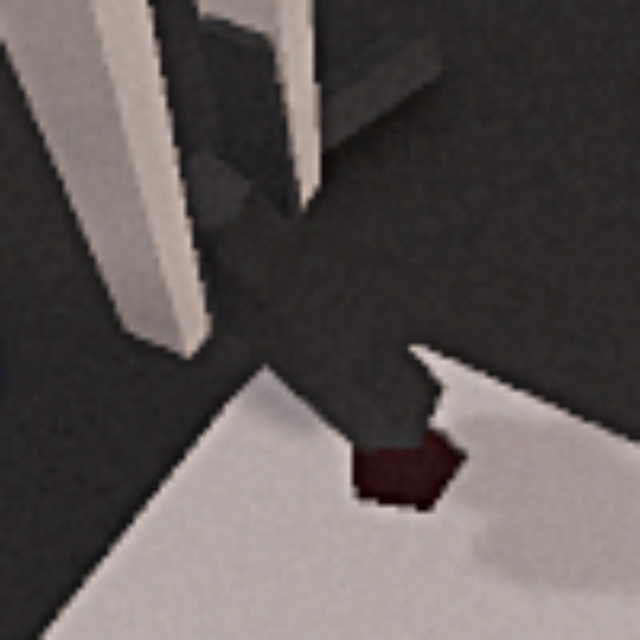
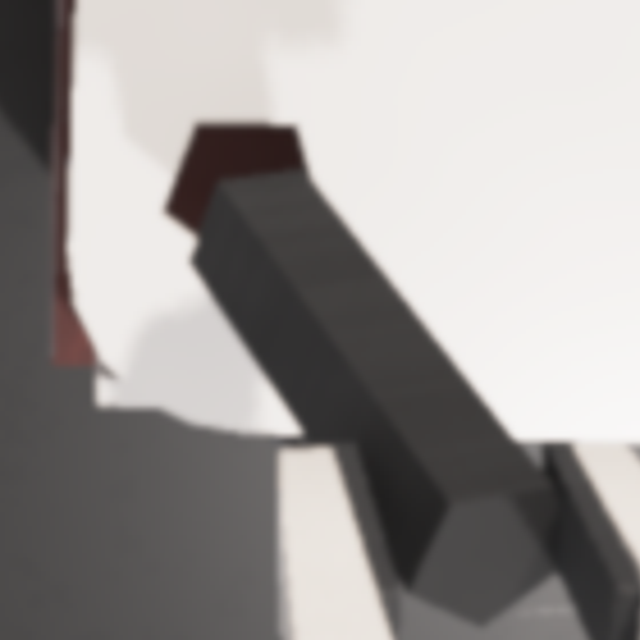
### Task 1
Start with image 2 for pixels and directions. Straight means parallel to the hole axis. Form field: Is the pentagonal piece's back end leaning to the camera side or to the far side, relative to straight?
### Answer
The back end leans 18° to the far side.
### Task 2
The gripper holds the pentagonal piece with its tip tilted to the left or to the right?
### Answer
The tip is tilted to the left.
